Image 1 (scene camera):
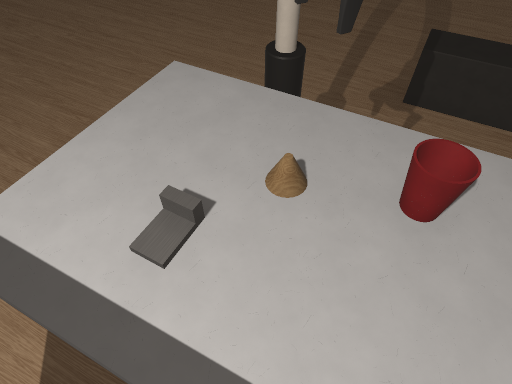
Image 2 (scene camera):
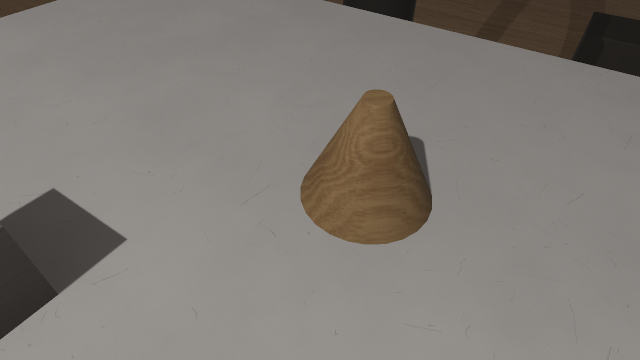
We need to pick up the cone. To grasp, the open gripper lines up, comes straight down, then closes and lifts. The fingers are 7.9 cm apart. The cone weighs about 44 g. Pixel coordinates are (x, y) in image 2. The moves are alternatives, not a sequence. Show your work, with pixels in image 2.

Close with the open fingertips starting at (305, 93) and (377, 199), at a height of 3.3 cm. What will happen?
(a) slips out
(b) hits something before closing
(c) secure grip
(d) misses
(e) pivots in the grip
Way in: clear.
The fingers overlap it by 1.7 cm from their tips.
They meet a corner or a slope.
That's too steep for friction to hold.
Answer: a

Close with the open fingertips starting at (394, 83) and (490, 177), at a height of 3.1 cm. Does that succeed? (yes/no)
Way in: clear.
Between the pads: nothing. They close 1.0 cm to the side of it.
Answer: no
